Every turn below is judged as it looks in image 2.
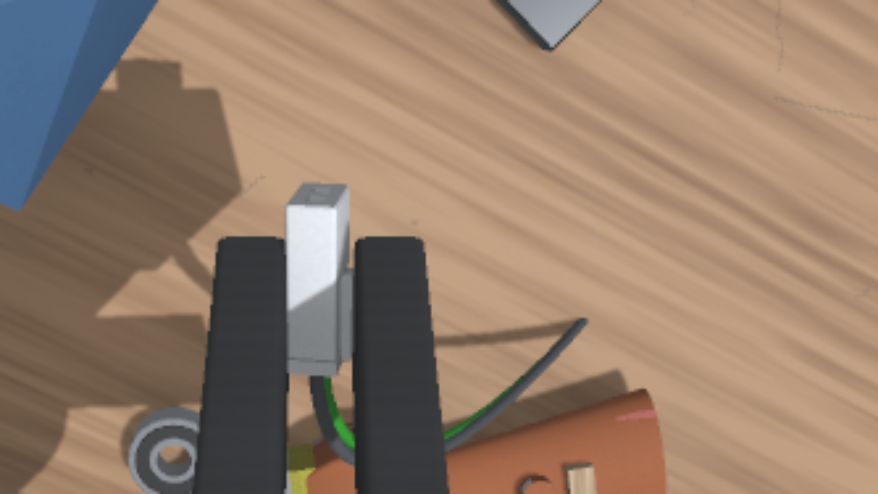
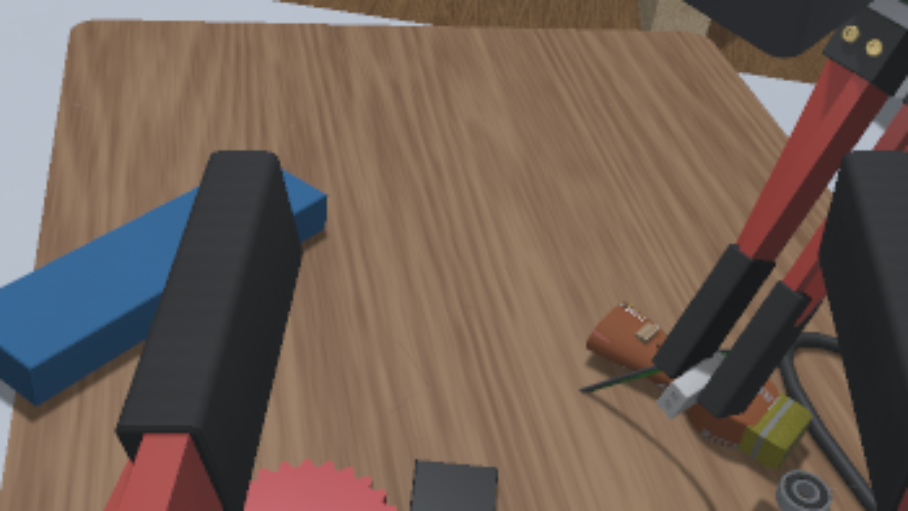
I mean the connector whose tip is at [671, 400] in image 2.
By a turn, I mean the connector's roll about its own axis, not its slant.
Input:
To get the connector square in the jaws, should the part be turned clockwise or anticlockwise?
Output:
Anticlockwise
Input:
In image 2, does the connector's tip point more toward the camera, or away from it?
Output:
Toward
